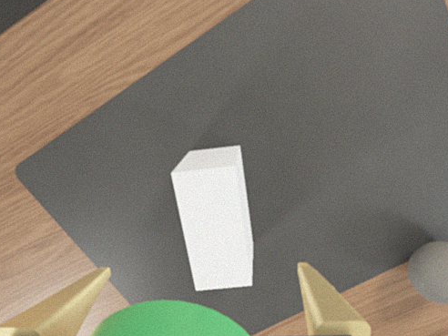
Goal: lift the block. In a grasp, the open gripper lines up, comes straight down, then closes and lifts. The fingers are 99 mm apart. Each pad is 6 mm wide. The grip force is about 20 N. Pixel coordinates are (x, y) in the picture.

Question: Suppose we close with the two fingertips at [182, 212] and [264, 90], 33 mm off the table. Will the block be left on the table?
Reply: Yes.
